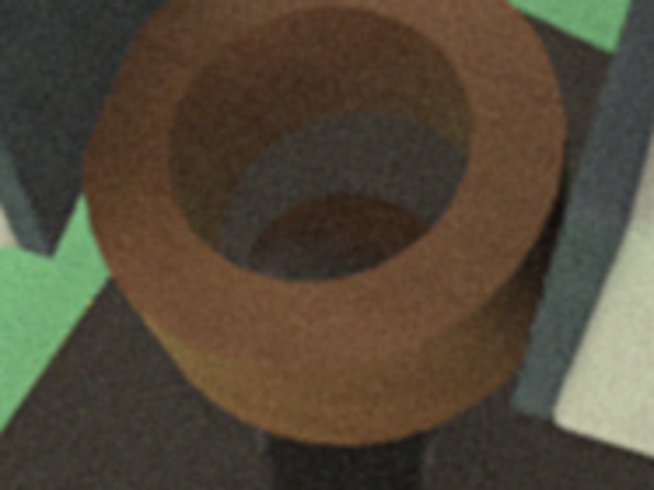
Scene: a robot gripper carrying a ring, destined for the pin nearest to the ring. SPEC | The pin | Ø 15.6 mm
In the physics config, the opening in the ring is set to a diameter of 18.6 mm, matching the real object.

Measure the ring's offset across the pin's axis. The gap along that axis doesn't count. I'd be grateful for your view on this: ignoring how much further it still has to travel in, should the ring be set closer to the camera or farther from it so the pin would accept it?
closer

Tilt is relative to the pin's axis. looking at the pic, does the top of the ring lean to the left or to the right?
left

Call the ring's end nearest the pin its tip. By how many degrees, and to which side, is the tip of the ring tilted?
10° to the right

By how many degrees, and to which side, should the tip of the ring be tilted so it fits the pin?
10° to the left
